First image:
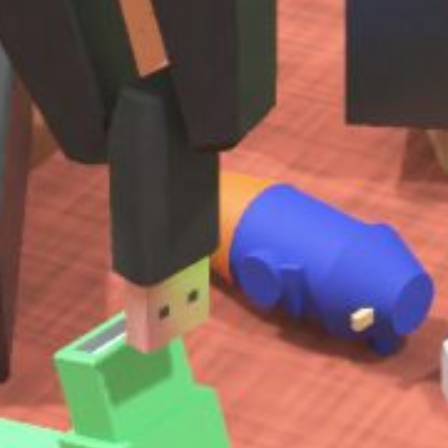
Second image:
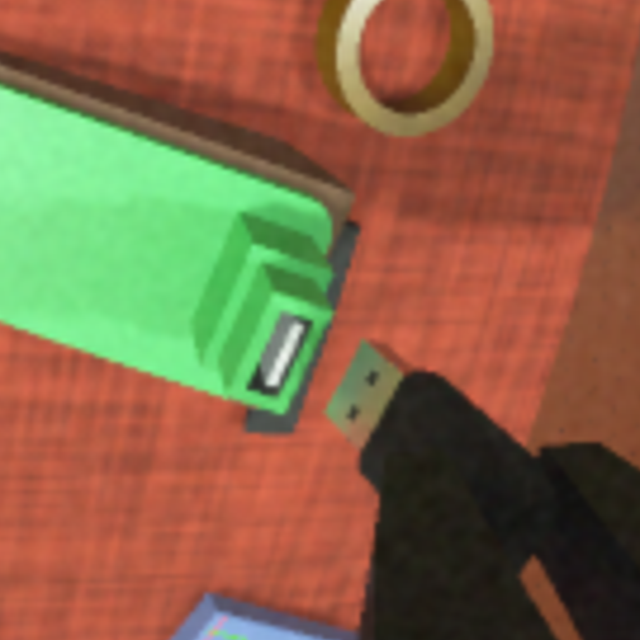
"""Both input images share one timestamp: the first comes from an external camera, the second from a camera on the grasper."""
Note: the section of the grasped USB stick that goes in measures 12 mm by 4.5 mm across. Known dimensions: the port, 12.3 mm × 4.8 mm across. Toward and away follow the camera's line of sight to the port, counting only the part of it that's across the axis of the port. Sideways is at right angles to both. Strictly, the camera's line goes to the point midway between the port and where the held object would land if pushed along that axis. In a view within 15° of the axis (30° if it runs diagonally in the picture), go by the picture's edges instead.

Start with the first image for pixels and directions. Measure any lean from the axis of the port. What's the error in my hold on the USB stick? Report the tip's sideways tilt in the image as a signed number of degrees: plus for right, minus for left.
-11.4°

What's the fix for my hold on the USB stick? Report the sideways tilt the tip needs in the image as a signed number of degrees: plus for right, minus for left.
11.4°

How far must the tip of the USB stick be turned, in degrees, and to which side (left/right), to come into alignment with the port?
11.4 degrees, right

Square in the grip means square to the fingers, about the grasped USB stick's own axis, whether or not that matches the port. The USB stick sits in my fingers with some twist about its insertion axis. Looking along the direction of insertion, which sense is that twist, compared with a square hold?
Clockwise

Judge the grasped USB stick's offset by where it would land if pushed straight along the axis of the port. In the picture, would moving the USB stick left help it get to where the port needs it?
Yes

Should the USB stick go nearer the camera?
No

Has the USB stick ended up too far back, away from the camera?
No

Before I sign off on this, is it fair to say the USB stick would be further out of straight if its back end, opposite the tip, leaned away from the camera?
No

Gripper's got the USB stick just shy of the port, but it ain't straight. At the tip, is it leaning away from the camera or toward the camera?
Away
